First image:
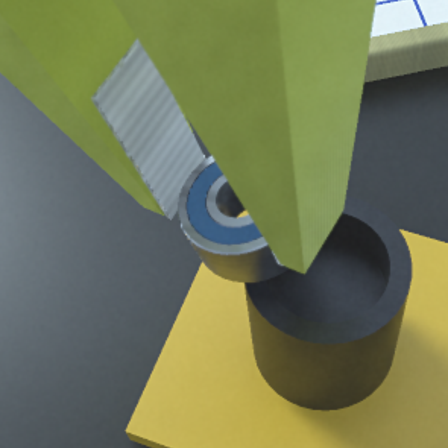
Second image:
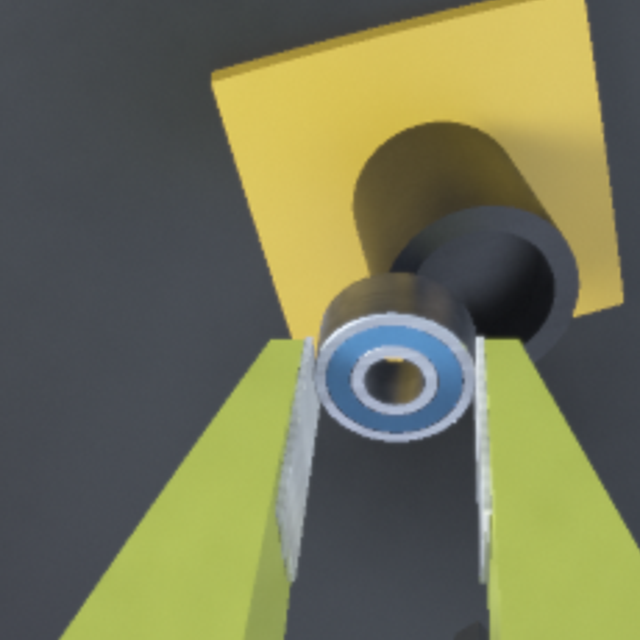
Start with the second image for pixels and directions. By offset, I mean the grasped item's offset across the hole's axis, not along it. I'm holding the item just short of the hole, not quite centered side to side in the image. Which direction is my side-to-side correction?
Rightward.
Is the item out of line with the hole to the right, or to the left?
left
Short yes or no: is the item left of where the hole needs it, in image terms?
Yes
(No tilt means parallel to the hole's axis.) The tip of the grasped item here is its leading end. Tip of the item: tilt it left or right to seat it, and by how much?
Left by 12°
